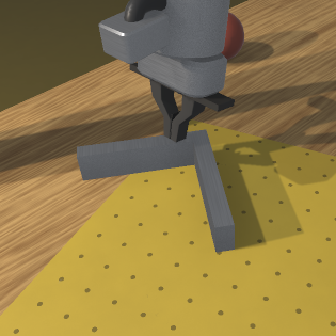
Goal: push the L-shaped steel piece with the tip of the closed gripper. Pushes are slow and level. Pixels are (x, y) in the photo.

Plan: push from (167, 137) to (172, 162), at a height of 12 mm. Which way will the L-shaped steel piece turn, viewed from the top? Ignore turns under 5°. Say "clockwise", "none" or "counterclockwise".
none
